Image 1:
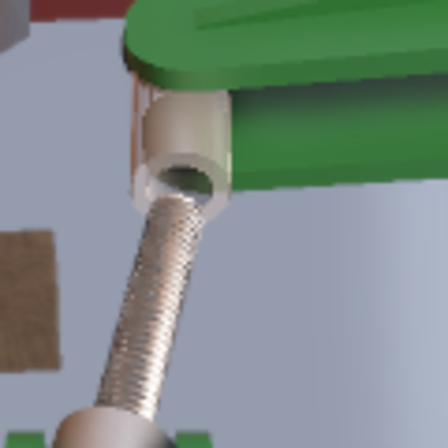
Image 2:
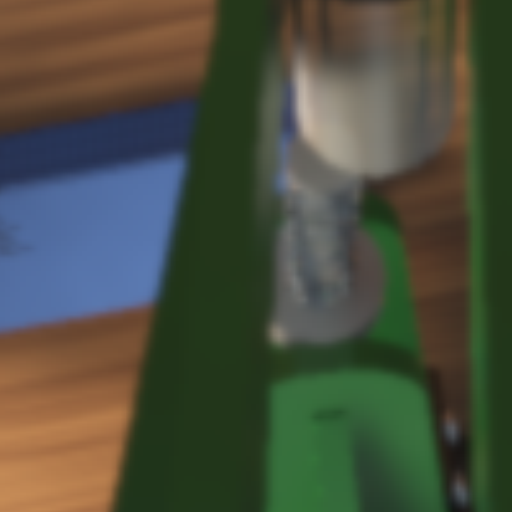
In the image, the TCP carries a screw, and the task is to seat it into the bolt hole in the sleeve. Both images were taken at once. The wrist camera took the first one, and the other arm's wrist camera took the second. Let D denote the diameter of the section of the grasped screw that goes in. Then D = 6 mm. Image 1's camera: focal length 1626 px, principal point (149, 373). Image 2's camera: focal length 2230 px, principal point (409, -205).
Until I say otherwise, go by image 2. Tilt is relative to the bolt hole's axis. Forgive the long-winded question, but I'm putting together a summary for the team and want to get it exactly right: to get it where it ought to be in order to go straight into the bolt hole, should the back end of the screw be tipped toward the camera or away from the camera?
Toward
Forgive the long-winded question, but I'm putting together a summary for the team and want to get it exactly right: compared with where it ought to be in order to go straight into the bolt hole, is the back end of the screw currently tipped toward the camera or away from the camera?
Away
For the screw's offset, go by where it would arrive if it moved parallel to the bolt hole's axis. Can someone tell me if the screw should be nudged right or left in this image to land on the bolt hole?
It should be nudged right.
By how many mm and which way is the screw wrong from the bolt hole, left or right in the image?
4.0 mm left
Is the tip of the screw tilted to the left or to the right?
The tip is tilted to the right.
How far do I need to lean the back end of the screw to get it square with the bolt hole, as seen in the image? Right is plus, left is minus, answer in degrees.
2°
